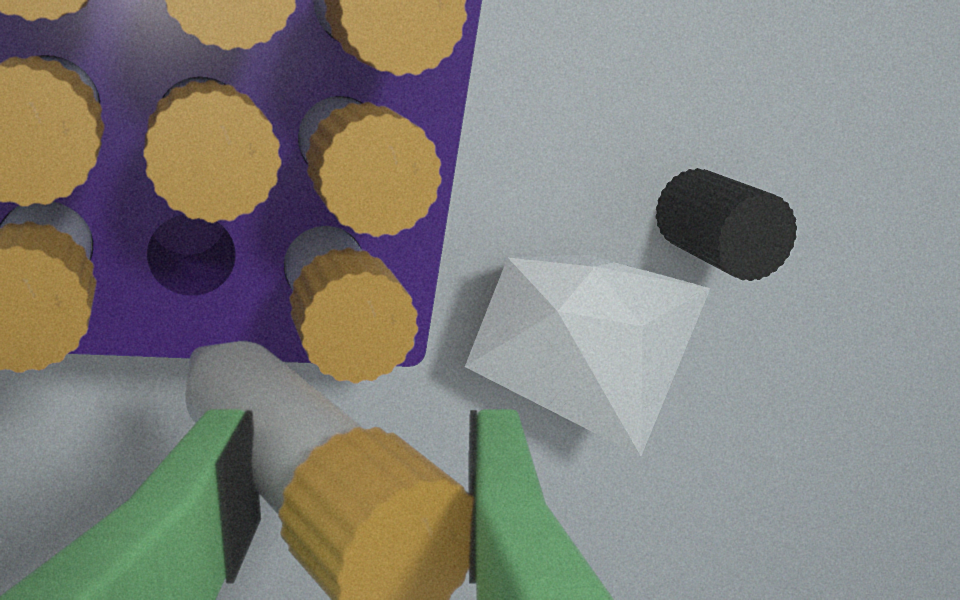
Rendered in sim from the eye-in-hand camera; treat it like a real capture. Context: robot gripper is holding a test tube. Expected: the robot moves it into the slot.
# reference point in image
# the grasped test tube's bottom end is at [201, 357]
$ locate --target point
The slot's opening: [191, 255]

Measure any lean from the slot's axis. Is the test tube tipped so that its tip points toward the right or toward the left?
Its tip points toward the left.
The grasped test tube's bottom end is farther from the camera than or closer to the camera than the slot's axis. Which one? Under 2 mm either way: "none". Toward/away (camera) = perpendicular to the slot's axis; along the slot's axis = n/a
farther
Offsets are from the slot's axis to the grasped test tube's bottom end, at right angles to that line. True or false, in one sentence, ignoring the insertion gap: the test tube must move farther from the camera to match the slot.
False, it must not move farther from the camera.
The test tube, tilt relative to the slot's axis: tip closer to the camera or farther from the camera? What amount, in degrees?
closer, 2°
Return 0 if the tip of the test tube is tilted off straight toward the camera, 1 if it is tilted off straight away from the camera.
0
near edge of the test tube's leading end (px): [200, 346]
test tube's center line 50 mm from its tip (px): [361, 508]
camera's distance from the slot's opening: 17.2 cm
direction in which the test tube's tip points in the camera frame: [-0.59, -0.30, 0.75]
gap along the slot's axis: 0.0257 m
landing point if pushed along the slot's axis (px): [195, 304]
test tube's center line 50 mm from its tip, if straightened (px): [221, 531]
